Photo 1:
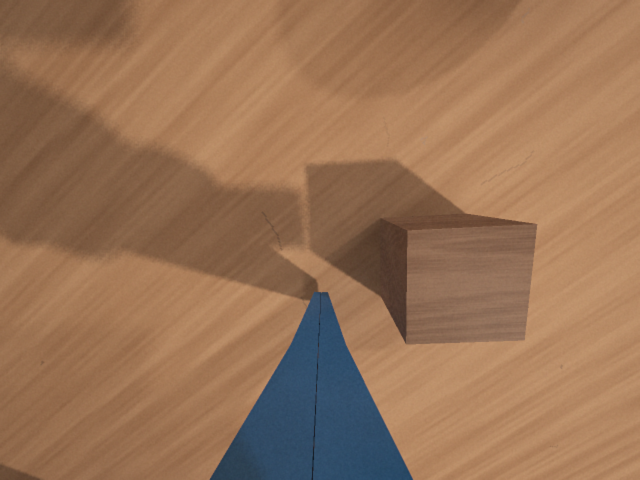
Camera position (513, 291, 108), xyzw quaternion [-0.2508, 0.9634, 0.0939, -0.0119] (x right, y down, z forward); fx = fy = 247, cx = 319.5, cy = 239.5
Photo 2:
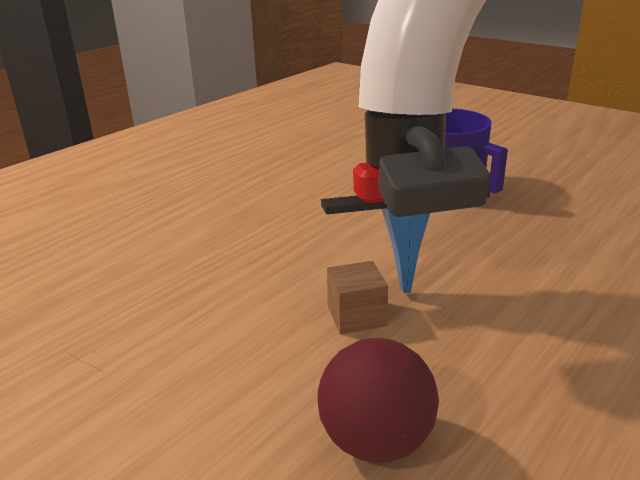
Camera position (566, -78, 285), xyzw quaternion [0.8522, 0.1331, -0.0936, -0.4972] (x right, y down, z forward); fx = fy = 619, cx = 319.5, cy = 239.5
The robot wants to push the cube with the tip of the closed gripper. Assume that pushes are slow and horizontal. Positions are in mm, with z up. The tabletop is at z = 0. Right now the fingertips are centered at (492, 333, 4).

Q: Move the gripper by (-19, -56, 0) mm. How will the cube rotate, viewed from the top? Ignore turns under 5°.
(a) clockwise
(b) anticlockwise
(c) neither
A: a

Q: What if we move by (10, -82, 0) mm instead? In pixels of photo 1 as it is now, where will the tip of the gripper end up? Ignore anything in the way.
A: (402, 115)

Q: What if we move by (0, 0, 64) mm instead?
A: (314, 440)

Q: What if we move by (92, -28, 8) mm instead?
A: (140, 131)
